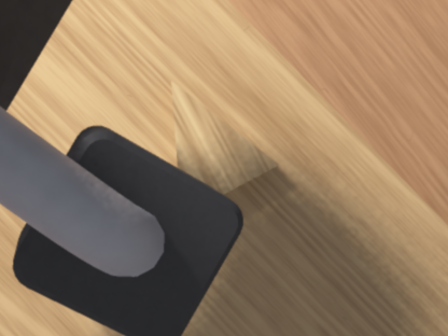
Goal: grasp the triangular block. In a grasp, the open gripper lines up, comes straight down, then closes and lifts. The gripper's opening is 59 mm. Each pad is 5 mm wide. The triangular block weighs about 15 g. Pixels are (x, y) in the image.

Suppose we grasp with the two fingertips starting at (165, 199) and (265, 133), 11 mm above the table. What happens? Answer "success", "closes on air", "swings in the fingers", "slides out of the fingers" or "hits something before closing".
success
